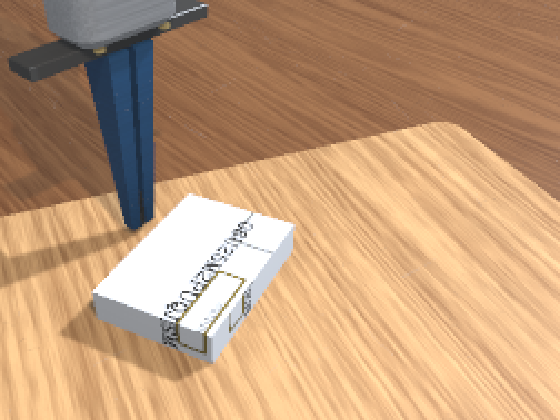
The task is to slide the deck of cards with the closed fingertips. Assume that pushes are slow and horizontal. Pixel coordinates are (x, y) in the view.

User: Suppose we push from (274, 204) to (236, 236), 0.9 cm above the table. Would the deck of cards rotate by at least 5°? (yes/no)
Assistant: no
